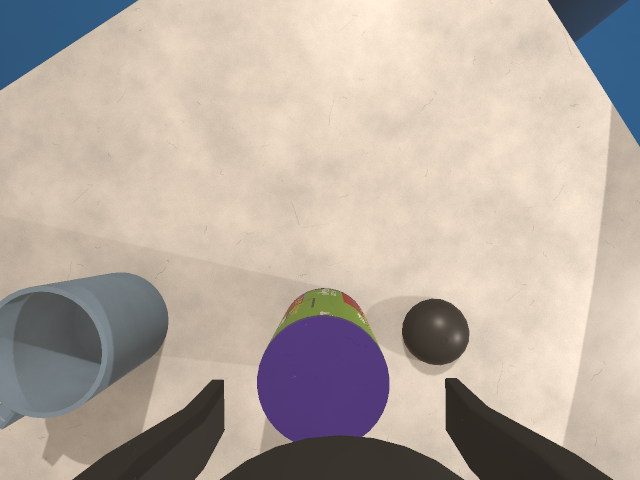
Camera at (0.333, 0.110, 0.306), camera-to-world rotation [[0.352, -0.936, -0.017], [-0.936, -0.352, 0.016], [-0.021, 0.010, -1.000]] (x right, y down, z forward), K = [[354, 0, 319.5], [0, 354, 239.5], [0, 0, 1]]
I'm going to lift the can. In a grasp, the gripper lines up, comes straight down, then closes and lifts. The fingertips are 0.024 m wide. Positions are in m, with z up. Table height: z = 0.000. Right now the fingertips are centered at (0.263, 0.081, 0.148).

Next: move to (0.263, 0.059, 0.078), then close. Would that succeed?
No.
